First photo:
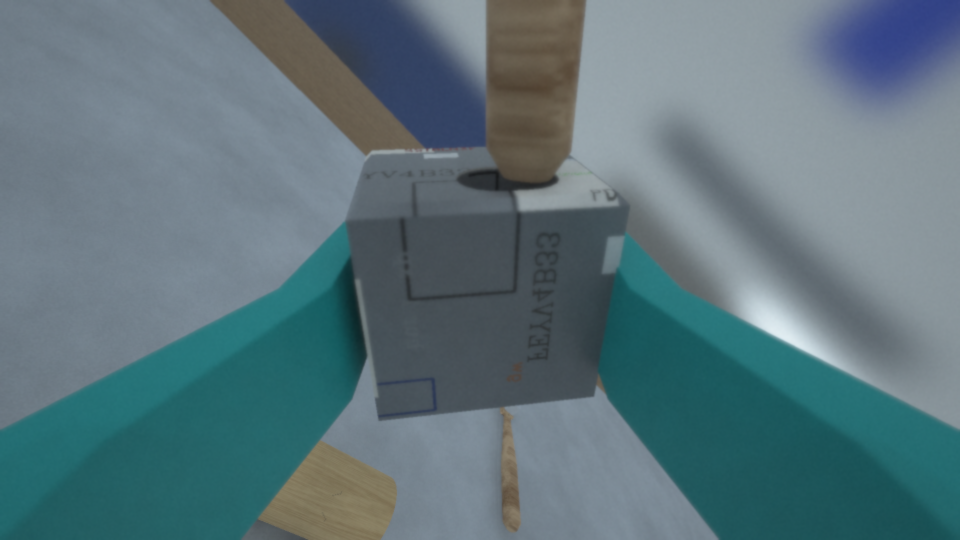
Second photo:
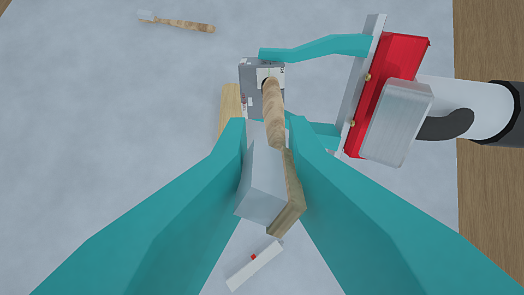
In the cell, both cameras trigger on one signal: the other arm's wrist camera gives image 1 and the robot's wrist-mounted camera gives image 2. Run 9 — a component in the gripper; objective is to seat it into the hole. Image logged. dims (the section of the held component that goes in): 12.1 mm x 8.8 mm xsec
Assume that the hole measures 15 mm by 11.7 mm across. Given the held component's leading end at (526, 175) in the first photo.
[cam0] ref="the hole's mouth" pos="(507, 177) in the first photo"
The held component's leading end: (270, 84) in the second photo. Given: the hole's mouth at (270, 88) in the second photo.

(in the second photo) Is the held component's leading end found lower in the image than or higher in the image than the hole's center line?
Higher
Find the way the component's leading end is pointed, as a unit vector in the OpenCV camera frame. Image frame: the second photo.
[0.00, -0.50, 0.86]
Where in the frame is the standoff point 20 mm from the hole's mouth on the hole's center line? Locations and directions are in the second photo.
(270, 97)
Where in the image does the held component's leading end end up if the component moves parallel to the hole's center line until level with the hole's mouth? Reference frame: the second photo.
(270, 83)
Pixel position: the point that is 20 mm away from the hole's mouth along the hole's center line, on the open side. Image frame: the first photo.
(513, 18)
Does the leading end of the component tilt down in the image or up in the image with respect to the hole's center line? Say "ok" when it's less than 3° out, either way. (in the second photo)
ok
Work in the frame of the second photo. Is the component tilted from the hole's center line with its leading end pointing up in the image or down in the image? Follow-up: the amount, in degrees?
Up, 1°
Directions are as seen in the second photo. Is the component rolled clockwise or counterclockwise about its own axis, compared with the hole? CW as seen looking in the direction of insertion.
Clockwise
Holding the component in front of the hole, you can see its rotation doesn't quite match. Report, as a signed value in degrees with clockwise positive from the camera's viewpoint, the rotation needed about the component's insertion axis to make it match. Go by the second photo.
-30 degrees
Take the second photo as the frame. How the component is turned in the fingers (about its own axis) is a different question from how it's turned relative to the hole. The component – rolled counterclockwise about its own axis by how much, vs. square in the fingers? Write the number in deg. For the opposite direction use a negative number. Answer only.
-30
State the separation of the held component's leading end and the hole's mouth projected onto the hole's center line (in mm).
0 mm
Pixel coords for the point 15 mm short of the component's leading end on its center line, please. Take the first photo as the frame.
(532, 61)
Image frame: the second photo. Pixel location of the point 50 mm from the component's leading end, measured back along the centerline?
(273, 112)
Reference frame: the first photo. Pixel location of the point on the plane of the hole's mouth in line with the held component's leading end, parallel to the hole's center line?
(526, 177)
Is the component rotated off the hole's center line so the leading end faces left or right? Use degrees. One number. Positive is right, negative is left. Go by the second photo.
-1
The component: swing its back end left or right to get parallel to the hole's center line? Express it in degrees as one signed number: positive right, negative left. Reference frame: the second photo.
-1
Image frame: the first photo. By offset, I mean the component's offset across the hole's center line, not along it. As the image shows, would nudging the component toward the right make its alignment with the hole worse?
Yes
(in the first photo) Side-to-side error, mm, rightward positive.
3 mm
